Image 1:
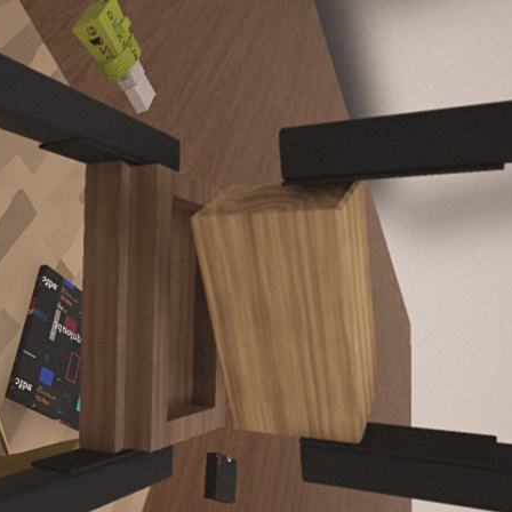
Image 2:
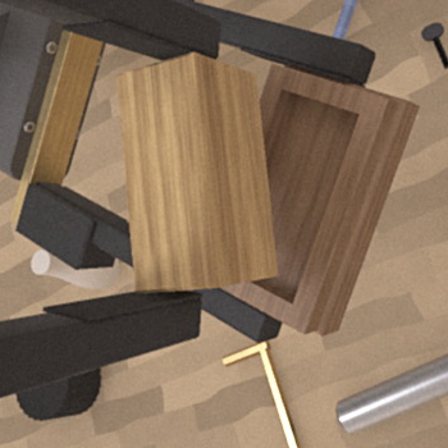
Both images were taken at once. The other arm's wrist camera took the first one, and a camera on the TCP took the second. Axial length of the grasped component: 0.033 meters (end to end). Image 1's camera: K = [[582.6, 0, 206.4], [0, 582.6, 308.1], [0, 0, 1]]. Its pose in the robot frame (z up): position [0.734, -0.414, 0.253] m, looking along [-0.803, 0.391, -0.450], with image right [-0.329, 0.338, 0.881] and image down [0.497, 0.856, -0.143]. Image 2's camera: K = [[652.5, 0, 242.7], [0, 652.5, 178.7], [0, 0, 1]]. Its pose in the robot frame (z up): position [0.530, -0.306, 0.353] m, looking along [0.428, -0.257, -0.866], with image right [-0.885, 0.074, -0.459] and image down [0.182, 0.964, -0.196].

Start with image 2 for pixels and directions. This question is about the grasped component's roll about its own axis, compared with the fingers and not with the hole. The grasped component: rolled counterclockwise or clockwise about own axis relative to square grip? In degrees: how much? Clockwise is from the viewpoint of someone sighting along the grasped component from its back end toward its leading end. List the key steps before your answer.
Across its leading end, its midline runs from (221, 86) to (241, 275)
Square in the fingers, that would run from (237, 84) to (224, 275)
So it's rolled about 11° counterclockwise
Answer: counterclockwise, 11°

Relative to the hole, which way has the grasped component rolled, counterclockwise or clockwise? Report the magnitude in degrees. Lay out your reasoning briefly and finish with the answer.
Across its leading end, its midline runs from (221, 86) to (241, 275)
Matched to the hole, that would run from (261, 88) to (202, 267)
So it's rolled about 28° counterclockwise
Answer: counterclockwise, 28°

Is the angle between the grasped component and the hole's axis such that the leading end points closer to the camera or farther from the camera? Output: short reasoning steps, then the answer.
Leading end at (231, 179)
30 mm back along its center line: (168, 175)
If it were straight, that would be at (165, 173)
The difference has a component of 3.6 px closer to the camera
At about 3.12 px/mm, that's 3.6 / 3.12 = 1.2 mm
Its back end leans asin(1.2 / 30) = 2° that way, so its leading end points farther from the camera
Answer: farther

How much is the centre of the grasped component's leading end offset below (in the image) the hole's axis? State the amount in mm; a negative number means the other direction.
-3.2

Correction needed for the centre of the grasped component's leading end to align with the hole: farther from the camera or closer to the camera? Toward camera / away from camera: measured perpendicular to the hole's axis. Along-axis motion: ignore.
closer

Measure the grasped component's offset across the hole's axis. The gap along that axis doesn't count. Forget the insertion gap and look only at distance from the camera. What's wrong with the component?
Too far from the camera.
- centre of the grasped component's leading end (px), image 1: (231, 308)
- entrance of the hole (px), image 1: (195, 308)
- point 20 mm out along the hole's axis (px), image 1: (261, 310)
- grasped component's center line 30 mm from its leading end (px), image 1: (350, 311)
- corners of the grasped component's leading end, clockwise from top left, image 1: (190, 219), (229, 188), (261, 375), (232, 424)
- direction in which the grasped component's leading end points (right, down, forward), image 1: [-0.90, -0.02, 0.44]
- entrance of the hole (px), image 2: (287, 195)
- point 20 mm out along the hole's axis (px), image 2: (252, 192)
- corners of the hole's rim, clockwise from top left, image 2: (281, 88), (359, 114), (292, 304), (222, 267)
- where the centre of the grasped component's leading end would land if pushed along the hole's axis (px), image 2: (260, 182)
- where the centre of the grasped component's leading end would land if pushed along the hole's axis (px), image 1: (176, 307)

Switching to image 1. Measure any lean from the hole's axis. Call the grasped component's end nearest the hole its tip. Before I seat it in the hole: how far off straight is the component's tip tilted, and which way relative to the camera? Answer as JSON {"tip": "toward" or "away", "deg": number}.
{"tip": "toward", "deg": 2}
